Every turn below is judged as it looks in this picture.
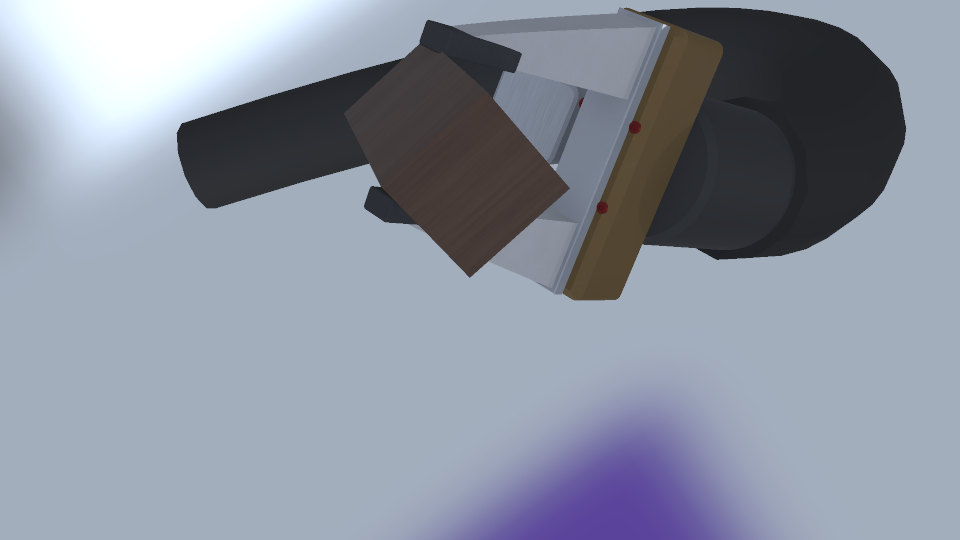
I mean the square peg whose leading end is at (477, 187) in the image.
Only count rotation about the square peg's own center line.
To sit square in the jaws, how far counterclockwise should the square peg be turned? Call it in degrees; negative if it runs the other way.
29
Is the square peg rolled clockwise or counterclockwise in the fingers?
Clockwise
